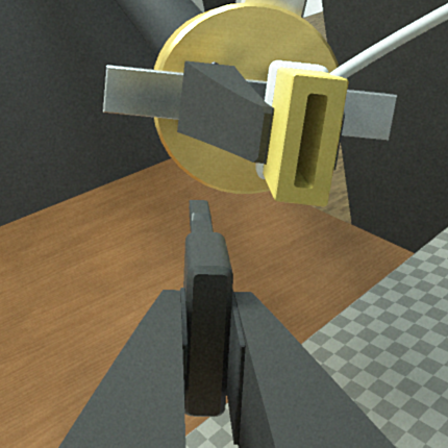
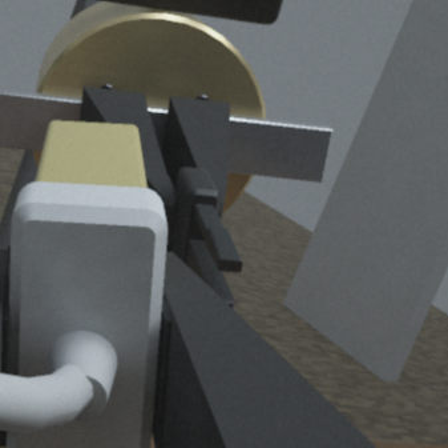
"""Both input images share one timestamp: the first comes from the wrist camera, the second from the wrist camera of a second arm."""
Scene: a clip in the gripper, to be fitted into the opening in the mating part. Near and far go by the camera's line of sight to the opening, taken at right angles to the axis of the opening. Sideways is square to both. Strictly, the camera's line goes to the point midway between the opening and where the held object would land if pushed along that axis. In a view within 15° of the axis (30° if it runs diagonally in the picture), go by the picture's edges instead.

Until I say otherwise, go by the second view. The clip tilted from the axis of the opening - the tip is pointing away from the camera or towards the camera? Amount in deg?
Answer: 1° towards
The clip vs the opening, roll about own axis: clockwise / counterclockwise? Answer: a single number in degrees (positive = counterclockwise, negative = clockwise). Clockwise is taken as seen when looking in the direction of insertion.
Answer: 4
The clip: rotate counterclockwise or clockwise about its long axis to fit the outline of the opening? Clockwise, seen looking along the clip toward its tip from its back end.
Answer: Clockwise
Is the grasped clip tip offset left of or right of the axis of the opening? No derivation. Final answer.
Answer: Right
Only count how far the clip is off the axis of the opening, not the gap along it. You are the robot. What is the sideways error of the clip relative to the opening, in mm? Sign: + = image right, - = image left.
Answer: +20.6 mm
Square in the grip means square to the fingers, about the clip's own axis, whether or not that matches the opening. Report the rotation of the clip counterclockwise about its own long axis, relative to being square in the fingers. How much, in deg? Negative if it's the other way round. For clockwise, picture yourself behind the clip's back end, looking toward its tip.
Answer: 0
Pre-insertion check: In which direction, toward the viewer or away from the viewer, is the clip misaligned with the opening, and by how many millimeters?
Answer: Away from the viewer, 29.5 mm
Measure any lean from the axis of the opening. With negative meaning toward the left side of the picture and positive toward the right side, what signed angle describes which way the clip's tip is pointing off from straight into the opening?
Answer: +3°
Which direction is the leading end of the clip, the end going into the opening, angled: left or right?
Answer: right
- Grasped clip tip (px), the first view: (196, 243)
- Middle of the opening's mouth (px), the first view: (310, 141)
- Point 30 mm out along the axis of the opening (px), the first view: (339, 169)
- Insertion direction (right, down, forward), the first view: [0.05, -0.21, 0.98]
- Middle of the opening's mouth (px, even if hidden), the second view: (88, 221)
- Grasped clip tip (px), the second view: (222, 312)
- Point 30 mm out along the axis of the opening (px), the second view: (91, 156)
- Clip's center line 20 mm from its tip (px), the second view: (202, 262)
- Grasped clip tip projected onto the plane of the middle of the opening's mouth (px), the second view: (237, 365)
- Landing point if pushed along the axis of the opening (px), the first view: (197, 221)
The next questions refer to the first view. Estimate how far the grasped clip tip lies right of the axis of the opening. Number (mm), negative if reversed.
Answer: -34.4
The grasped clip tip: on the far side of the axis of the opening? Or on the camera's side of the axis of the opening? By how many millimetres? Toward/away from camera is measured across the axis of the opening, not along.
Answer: 10.3 mm to the far side
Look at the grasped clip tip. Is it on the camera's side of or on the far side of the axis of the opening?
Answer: Far side
